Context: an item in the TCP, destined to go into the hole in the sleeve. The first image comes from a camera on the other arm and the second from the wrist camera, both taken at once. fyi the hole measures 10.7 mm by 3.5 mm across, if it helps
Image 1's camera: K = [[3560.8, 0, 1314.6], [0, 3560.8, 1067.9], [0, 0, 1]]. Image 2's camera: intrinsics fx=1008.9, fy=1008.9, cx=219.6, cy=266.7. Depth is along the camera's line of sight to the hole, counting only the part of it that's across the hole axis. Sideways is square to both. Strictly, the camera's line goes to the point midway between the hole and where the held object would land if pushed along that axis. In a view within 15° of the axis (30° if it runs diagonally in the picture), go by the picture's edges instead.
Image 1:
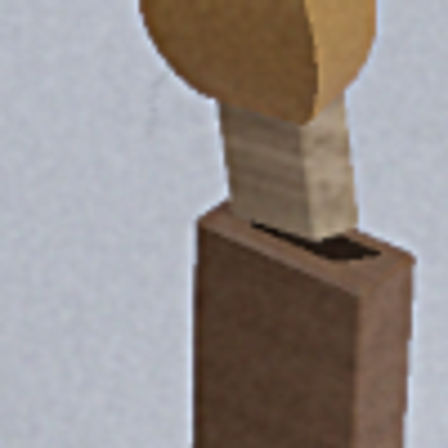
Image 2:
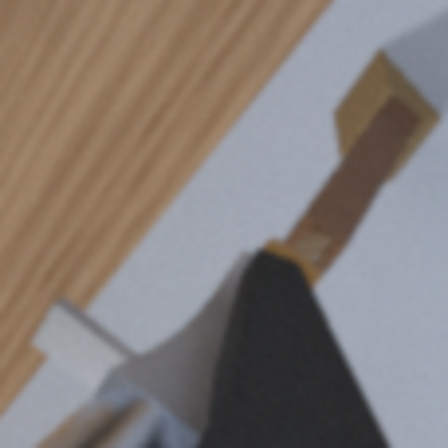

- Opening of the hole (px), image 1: (305, 234)
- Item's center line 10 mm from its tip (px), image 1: (269, 95)
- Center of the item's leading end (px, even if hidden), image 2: (304, 258)
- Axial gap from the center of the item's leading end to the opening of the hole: 0.7 mm
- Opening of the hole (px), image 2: (299, 264)
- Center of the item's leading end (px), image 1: (286, 218)
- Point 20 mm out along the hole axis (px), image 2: (250, 338)
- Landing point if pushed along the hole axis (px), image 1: (286, 226)
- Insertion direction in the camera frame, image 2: [0.36, -0.46, 0.81]

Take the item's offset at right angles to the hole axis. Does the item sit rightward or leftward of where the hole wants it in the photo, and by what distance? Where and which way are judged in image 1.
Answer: Leftward, 1.4 mm

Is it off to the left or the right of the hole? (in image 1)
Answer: left
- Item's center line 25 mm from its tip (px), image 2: (239, 328)

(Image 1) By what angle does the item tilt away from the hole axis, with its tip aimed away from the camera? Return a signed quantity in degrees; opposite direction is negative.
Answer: 0
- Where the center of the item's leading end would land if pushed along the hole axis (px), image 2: (305, 255)

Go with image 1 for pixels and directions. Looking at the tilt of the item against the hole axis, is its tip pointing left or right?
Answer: Right

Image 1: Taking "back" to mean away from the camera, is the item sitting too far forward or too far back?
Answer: too far back

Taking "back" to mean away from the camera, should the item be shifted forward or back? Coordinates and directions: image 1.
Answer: forward
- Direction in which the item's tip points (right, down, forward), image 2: [0.37, -0.33, 0.87]

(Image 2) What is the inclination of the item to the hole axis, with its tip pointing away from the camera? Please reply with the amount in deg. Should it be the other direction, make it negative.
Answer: 7

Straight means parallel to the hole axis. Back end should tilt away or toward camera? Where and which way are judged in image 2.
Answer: away

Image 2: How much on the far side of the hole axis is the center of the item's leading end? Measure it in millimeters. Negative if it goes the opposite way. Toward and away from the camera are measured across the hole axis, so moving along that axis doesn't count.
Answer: -1.7

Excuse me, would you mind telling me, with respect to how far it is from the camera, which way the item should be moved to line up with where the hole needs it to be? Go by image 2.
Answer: Farther from the camera
